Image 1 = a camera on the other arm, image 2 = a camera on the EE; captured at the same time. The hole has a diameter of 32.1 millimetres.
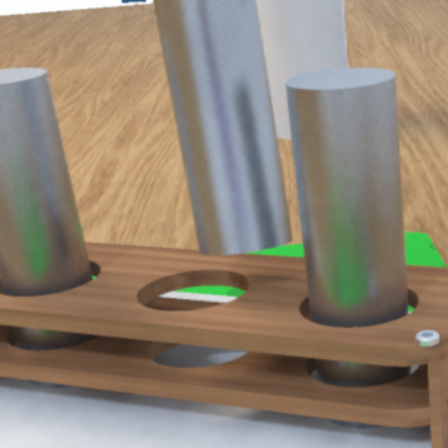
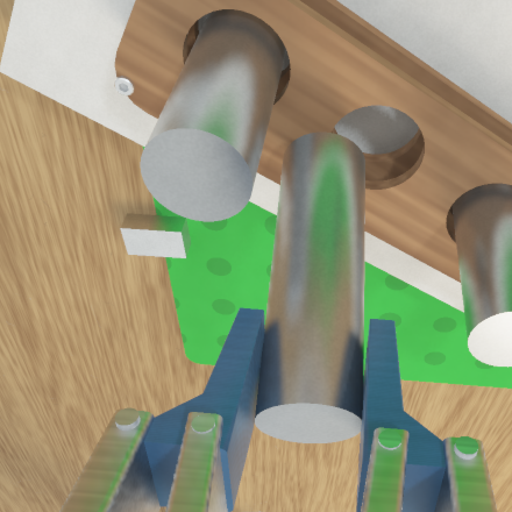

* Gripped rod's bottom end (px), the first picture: (246, 245)
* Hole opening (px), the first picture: (193, 289)
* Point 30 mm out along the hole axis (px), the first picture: (175, 183)
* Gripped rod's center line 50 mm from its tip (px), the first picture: (213, 53)
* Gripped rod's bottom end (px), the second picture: (324, 164)
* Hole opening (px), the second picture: (376, 150)
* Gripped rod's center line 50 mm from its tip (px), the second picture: (316, 295)
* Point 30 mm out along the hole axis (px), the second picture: (374, 206)
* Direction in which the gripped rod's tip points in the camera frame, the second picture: [0.02, -0.85, 0.52]
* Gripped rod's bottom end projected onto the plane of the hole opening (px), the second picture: (326, 145)
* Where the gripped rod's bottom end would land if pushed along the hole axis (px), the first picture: (251, 283)
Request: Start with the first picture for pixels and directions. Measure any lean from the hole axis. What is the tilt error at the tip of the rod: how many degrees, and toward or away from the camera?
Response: 10° toward the camera
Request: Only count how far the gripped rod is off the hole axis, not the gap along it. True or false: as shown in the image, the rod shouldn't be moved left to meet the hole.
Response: False
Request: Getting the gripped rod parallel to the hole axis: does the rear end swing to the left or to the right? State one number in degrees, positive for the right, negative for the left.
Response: 1
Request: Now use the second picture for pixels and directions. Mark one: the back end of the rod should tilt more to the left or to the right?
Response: left
